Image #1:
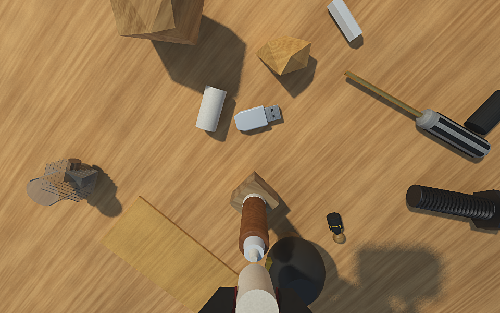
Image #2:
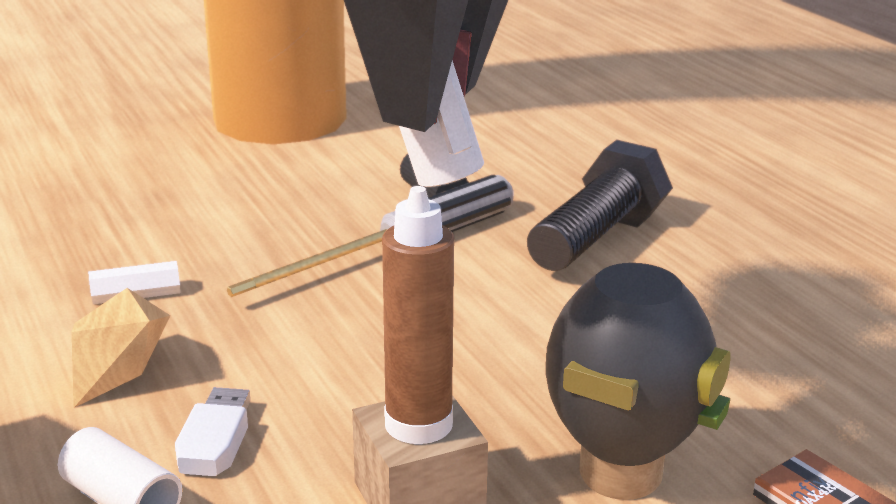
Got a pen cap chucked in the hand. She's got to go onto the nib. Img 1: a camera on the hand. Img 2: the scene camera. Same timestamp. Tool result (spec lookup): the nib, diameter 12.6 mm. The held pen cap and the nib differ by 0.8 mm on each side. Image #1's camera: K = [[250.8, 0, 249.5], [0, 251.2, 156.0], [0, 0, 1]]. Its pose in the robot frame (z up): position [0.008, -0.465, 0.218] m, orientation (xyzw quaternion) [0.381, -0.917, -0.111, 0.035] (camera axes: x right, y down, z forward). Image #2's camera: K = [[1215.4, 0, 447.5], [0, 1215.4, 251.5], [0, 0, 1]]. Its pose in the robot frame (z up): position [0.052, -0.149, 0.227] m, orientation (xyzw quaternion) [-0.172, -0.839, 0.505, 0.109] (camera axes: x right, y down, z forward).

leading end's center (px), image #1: (254, 280)
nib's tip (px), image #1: (253, 259)
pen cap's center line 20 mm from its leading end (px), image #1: (255, 297)
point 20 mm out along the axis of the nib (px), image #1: (253, 286)
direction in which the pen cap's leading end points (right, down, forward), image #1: [-0.01, 0.12, 0.99]
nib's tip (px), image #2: (418, 189)
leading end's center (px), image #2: (451, 173)
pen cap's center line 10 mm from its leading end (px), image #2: (439, 135)
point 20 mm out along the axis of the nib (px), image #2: (417, 114)
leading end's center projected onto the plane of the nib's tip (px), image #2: (451, 194)
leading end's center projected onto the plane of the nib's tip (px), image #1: (254, 273)

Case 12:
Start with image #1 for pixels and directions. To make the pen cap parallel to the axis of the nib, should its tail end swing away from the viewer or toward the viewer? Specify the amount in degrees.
20 degrees away

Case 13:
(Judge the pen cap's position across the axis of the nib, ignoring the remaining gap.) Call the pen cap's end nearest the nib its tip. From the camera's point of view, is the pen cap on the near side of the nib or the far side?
The far side.
